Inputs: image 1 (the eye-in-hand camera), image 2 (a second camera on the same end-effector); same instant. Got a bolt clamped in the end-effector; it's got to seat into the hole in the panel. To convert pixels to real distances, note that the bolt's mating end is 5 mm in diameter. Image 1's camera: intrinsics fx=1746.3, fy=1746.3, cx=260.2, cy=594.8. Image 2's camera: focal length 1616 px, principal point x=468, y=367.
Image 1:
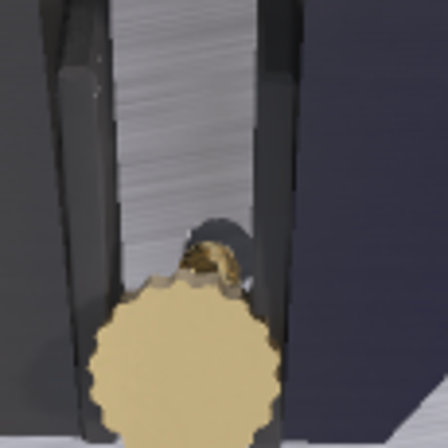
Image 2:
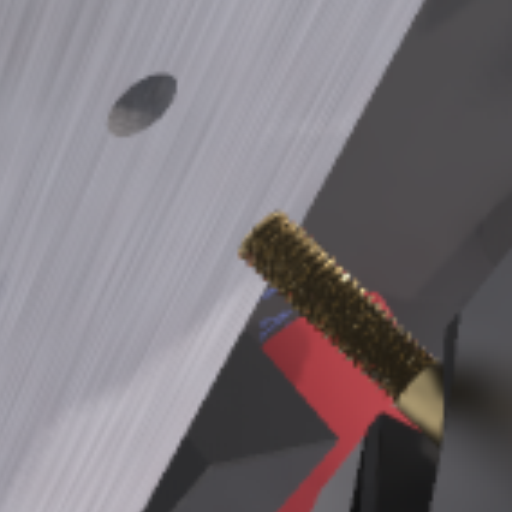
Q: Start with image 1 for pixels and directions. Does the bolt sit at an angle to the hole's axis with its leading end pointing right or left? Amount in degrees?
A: 1° right

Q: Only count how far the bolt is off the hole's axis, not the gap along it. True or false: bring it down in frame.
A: False

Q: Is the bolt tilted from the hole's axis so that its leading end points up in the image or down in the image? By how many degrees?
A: 11° up

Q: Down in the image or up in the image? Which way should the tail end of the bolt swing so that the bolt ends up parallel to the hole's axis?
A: up
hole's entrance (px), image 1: x=218, y=256
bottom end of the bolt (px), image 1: x=209, y=272
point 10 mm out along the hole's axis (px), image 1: x=215, y=257
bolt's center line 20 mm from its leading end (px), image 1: x=195, y=332
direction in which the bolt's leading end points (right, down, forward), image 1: [0.02, -0.38, 0.93]
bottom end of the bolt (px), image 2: x=259, y=232
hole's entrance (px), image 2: x=142, y=105
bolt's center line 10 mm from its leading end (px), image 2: x=354, y=323
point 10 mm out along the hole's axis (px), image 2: x=221, y=195
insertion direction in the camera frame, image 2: [-0.65, -0.72, 0.26]
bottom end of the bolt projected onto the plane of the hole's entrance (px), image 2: x=150, y=108
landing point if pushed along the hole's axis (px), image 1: x=213, y=269
